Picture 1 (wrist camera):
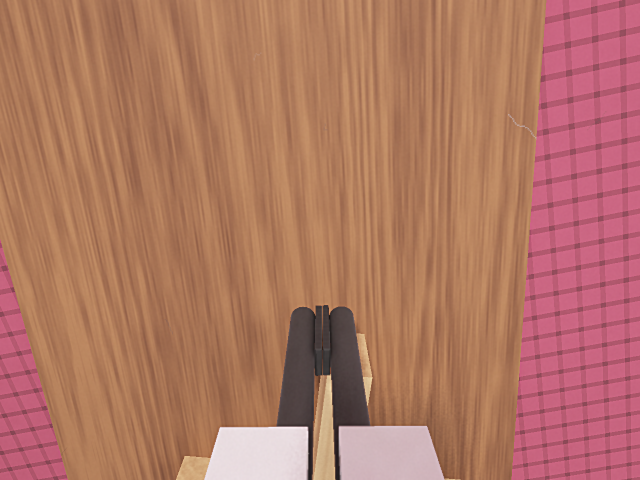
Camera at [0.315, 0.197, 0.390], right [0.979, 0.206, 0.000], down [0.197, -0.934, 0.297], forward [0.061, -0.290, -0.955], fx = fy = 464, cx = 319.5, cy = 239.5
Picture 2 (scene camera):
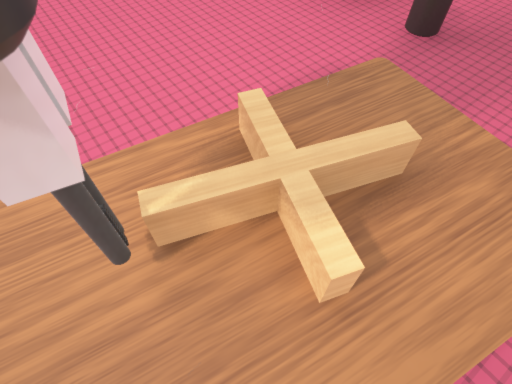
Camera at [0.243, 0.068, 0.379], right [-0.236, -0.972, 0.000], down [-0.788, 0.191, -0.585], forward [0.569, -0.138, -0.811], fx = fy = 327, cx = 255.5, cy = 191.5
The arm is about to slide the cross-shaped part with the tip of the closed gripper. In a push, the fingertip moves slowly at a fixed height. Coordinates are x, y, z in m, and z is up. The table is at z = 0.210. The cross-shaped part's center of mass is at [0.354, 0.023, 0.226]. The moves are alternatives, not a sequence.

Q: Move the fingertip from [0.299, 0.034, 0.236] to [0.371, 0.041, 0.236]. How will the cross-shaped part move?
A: It slides, and turns clockwise by about 20° (seen from above).

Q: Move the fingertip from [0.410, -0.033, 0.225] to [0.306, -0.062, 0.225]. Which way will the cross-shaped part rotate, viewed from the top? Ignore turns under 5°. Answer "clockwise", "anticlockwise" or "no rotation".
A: clockwise

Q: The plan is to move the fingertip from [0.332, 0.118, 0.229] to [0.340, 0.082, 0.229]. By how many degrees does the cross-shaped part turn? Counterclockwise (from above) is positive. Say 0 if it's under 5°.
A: 0
